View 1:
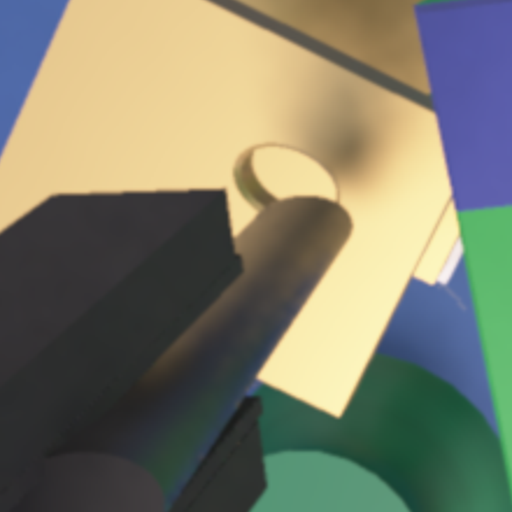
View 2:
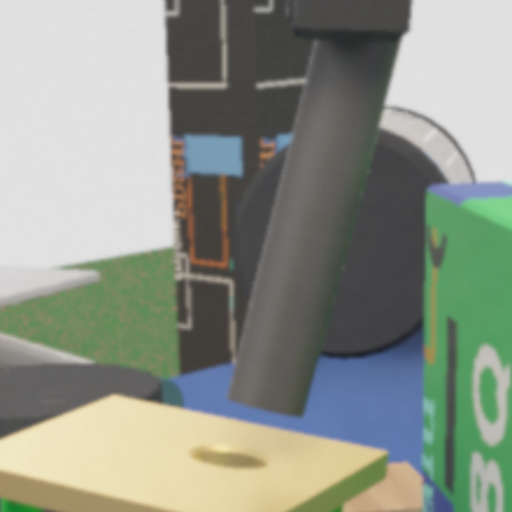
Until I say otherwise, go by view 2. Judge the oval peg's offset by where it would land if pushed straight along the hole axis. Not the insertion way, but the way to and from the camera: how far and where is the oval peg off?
1.7 mm too close to the camera

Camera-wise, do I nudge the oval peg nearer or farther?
farther

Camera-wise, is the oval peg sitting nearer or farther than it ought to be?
nearer

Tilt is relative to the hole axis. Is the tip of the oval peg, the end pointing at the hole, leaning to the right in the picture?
No

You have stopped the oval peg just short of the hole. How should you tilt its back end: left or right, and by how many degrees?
Left, 11°

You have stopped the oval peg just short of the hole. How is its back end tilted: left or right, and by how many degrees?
Right, 11°

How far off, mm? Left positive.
-3.7 mm

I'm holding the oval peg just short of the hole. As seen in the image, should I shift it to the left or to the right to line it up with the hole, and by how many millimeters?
To the left, 3.7 mm

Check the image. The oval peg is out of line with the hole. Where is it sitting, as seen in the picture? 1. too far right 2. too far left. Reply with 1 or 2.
1

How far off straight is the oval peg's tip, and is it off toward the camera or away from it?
9°, toward the camera

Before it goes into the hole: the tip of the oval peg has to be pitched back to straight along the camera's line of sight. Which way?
Away from the lens

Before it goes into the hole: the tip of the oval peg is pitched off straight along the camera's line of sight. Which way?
Toward the lens
